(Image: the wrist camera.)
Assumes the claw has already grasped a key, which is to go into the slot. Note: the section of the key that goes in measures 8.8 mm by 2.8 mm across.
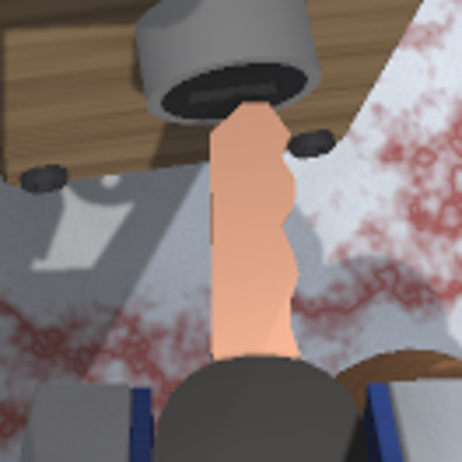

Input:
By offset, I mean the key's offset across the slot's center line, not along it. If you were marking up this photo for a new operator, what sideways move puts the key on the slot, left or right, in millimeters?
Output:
Left, 1.7 mm

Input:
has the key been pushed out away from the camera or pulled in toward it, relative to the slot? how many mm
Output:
pulled in toward the camera, 1.6 mm

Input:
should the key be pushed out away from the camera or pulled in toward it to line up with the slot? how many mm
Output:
pushed out away from the camera, 1.6 mm

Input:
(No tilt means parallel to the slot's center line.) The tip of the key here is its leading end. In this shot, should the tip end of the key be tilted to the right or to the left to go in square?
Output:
It should be tilted to the left.

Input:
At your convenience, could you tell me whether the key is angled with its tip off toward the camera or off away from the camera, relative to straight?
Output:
Toward
